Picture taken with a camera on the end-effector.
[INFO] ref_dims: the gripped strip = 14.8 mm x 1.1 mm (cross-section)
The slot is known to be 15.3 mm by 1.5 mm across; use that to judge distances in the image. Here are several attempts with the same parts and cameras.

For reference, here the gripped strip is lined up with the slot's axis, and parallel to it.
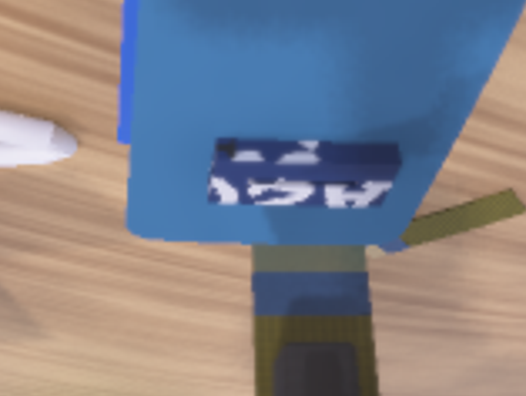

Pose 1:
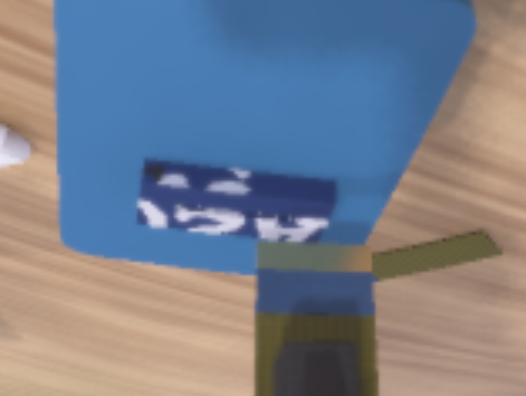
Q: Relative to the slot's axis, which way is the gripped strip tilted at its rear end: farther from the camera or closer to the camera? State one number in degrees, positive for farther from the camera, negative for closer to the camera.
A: 1.7
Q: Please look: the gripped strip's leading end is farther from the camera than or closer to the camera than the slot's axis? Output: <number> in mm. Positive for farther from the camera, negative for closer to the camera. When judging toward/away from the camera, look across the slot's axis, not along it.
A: 1
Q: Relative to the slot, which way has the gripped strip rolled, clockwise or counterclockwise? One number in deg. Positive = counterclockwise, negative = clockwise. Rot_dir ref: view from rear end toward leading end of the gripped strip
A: 1.0
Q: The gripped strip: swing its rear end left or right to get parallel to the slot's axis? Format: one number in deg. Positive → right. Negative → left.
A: -1.9

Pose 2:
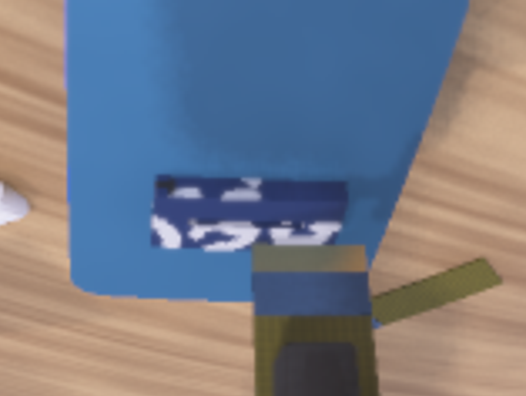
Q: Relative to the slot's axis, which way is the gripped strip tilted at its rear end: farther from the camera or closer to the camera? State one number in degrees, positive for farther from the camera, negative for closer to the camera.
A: 8.3
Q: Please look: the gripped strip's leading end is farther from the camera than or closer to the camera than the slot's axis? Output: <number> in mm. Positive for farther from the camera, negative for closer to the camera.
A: 2
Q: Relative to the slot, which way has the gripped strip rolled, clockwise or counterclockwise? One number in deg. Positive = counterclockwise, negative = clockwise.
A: 0.0
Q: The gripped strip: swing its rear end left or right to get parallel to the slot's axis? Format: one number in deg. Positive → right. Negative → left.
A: 1.9

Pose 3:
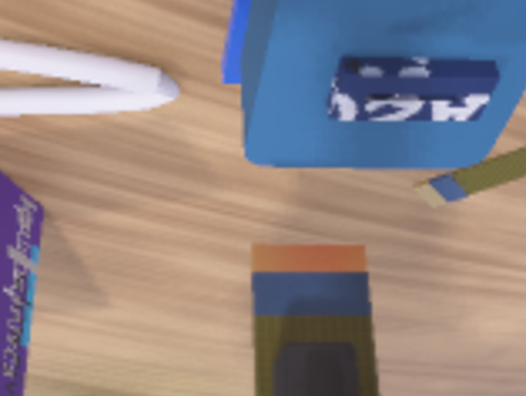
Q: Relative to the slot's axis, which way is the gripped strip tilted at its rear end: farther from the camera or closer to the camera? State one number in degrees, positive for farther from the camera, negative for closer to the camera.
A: 0.5
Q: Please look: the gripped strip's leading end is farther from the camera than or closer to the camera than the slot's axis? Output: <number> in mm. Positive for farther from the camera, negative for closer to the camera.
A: -7
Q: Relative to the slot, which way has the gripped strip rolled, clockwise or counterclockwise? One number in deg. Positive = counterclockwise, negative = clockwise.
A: 0.0
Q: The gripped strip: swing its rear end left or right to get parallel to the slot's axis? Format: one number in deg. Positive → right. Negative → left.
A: 0.5

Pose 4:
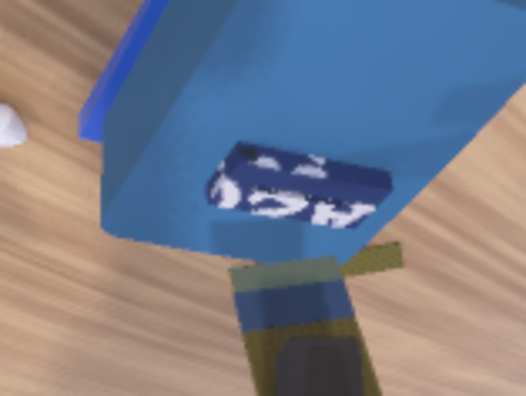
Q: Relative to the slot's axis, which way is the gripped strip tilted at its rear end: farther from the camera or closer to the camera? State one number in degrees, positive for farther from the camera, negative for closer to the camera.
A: -5.3
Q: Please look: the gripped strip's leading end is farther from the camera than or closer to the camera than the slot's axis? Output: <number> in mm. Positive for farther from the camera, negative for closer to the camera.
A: -2
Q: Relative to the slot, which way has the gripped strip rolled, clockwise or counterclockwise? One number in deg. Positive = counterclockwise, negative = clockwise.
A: 18.0
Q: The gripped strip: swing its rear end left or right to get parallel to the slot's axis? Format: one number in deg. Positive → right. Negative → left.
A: -7.9

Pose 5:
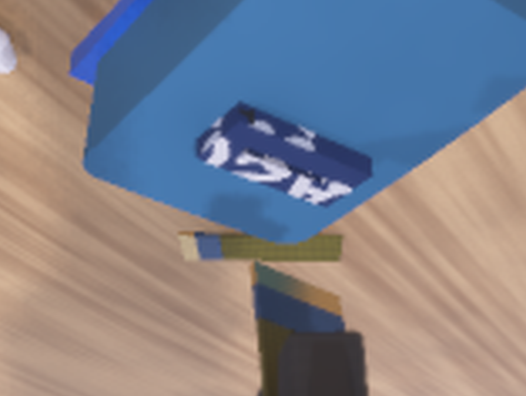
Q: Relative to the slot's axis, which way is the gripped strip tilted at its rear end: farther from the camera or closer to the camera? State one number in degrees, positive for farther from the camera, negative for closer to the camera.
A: -15.9
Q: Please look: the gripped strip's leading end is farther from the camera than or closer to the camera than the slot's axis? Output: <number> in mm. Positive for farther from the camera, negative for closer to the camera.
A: 2
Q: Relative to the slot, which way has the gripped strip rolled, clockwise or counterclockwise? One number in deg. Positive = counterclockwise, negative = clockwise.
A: -0.1
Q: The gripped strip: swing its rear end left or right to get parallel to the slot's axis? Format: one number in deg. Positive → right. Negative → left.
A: -4.9
